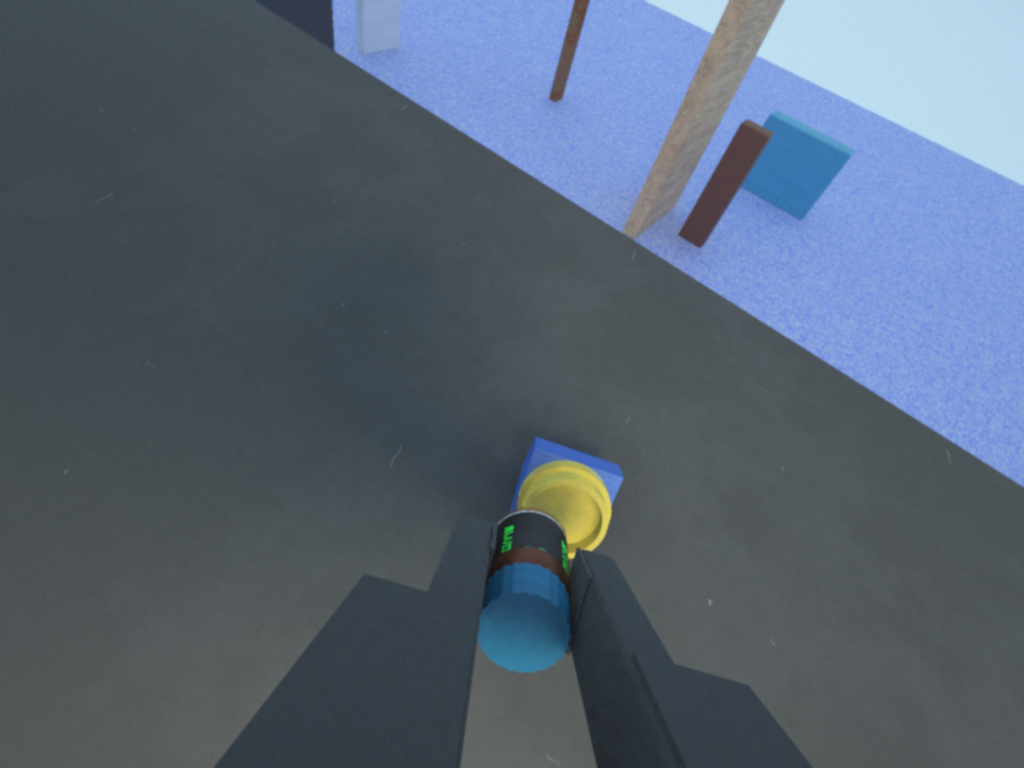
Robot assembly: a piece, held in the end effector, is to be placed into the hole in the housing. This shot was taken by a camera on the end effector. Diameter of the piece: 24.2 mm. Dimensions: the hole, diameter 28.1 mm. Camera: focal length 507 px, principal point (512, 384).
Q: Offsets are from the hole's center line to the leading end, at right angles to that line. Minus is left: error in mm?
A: -12.1 mm
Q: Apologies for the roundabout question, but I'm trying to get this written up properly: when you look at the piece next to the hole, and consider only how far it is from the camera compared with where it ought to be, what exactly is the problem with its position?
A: It's too close to the camera
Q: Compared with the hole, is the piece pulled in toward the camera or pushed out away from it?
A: Pulled in
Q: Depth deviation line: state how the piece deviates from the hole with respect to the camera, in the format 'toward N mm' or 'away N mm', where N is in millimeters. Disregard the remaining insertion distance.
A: toward 7.1 mm
